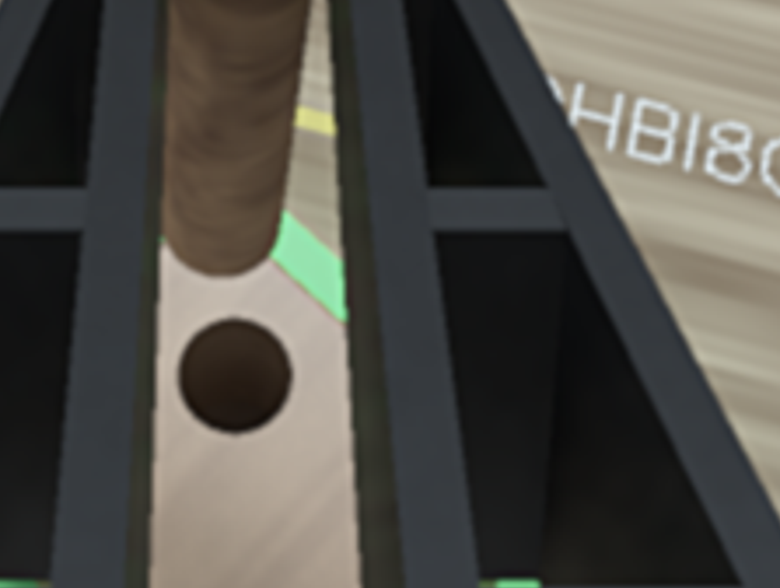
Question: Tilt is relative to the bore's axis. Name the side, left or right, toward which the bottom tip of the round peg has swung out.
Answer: left

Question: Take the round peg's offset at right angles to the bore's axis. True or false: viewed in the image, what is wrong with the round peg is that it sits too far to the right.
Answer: False

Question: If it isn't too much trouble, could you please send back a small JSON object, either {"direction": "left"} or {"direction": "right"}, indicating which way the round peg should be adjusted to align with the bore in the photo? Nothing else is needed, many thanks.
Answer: {"direction": "right"}

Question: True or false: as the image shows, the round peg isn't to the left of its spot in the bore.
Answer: False
